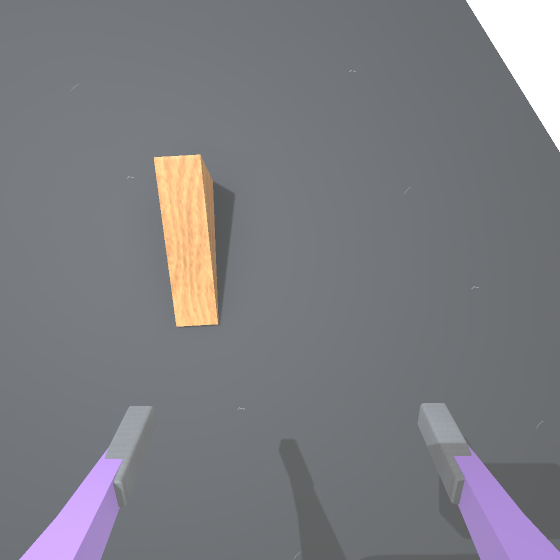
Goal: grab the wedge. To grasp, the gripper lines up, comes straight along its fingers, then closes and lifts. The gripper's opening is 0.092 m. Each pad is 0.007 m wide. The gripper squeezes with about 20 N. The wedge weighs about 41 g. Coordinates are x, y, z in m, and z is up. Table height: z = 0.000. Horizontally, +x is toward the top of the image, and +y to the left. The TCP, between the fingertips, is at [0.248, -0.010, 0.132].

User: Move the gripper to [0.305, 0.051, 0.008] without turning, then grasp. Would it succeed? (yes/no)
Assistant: yes

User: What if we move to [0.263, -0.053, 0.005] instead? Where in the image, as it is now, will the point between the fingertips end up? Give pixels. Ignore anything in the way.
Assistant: [349, 350]

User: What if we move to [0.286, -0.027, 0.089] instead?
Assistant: [321, 310]
